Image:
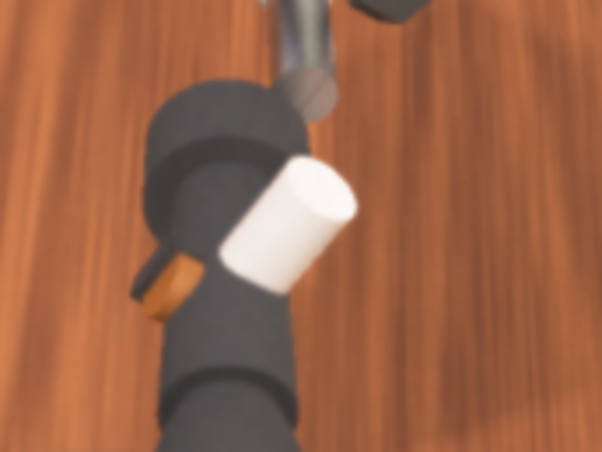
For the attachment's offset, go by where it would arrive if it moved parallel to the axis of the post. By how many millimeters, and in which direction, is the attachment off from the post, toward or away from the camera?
5 mm away from the camera
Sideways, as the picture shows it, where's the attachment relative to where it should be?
Too far left
